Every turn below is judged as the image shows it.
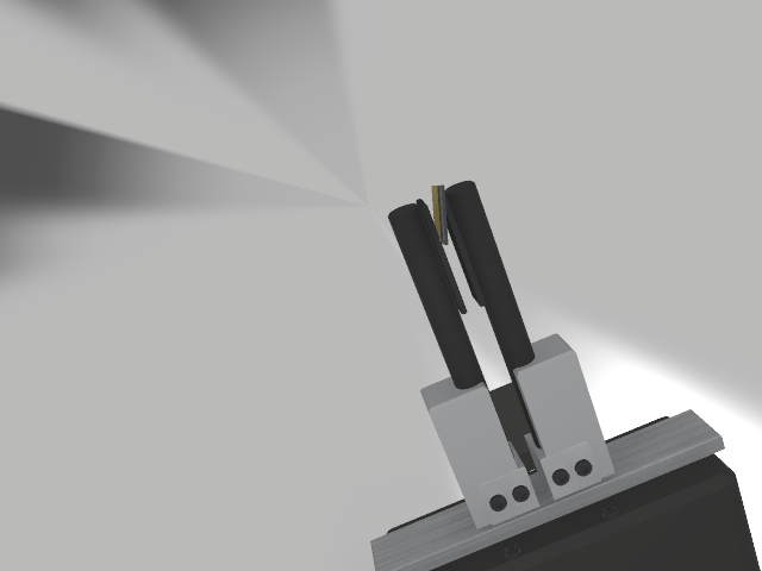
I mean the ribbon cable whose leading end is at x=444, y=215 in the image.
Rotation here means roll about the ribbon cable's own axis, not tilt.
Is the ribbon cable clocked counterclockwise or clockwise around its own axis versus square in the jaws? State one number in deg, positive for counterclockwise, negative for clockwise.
-18
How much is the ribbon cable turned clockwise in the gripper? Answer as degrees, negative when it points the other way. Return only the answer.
+18
